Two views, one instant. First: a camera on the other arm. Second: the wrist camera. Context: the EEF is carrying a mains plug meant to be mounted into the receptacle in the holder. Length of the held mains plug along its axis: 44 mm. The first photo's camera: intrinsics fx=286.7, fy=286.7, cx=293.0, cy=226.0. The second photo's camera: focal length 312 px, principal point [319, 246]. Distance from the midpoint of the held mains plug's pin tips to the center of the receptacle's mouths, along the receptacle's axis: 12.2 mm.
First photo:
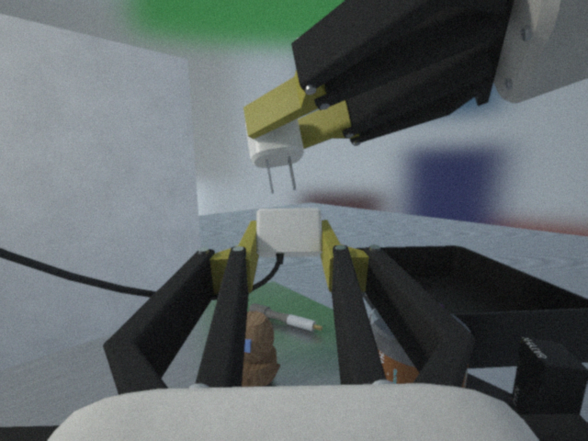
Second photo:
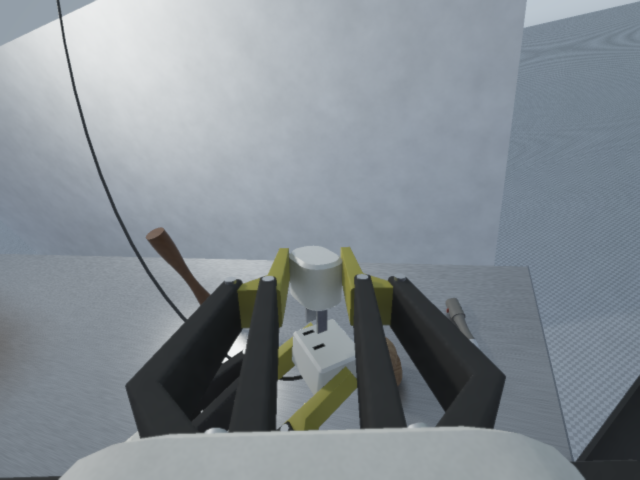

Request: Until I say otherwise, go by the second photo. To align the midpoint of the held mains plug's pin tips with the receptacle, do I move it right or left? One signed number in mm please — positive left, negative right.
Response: 0.8

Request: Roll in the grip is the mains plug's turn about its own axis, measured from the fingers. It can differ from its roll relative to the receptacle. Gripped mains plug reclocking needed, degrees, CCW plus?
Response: -30°

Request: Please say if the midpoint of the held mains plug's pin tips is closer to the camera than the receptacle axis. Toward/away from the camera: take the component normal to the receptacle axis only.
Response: yes

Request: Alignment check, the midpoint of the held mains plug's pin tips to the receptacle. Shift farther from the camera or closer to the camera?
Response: farther

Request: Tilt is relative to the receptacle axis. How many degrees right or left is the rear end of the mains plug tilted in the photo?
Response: 5° left.

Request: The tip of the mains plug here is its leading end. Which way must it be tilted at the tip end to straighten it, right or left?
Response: left

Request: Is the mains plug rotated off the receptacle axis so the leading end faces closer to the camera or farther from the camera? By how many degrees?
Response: 8° closer

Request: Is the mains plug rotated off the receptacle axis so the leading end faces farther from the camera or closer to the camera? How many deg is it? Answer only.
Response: 8° closer
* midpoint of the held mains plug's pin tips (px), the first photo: [283, 190]
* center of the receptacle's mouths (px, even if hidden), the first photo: [279, 211]
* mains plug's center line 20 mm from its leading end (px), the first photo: [277, 157]
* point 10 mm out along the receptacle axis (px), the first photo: [279, 194]
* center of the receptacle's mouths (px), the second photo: [313, 339]
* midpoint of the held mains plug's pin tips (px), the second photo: [316, 326]
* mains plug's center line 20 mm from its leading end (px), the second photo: [315, 295]
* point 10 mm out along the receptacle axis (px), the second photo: [314, 326]
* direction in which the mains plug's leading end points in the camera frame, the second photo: [0.01, 0.94, 0.34]
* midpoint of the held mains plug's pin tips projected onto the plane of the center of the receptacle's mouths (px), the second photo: [314, 342]
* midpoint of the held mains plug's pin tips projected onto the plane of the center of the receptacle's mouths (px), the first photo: [283, 211]
